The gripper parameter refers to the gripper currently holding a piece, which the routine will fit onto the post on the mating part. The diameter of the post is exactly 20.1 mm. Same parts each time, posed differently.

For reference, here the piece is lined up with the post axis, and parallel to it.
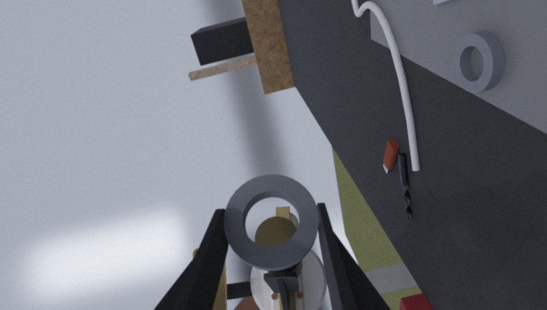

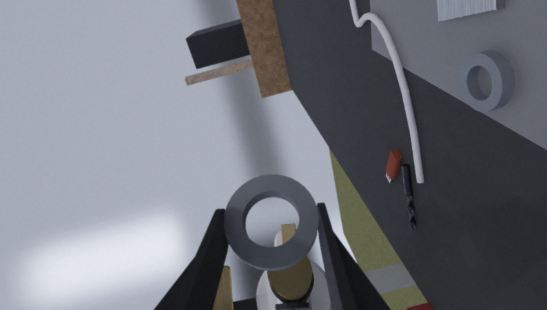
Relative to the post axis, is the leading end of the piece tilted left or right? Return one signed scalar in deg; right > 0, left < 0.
+1
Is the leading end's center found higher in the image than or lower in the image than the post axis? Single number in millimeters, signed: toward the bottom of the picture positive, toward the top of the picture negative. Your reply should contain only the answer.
-13.5
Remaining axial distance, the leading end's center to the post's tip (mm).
Can't tell exactly when looking along the axis: probably 22 to 37 mm. A look from the side would help.
